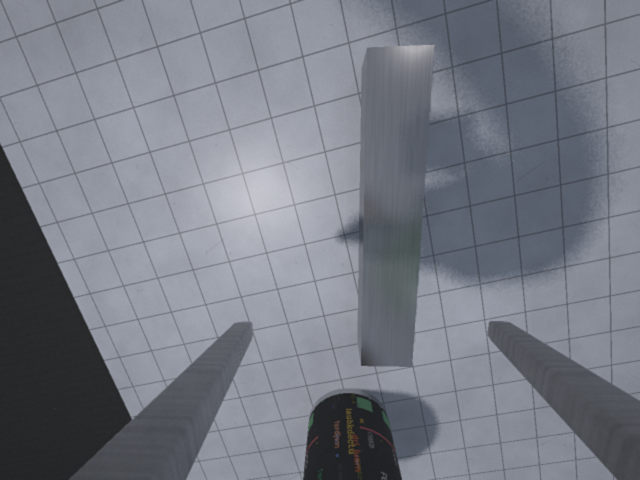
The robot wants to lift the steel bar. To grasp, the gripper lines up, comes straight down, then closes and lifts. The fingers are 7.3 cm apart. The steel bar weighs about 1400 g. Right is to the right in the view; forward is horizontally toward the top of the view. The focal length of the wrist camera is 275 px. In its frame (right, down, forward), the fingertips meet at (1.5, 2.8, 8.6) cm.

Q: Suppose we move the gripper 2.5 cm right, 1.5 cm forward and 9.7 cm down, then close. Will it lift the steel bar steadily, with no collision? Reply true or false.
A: true

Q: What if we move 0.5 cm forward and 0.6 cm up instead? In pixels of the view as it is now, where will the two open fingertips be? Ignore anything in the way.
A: (245, 326) and (502, 326)

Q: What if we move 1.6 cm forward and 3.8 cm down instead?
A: (275, 248) and (444, 245)
